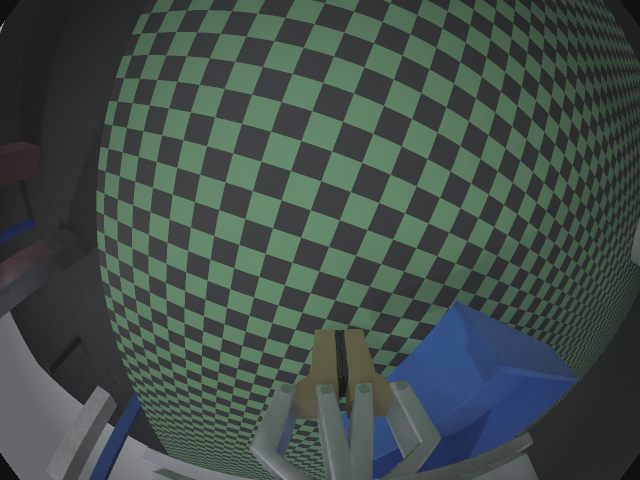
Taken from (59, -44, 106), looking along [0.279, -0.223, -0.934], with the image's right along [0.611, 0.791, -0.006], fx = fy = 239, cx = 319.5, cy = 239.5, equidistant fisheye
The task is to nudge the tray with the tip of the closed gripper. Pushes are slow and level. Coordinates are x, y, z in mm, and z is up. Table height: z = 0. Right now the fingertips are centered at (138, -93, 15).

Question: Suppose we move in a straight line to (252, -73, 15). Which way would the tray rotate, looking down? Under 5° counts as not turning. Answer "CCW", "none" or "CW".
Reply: none
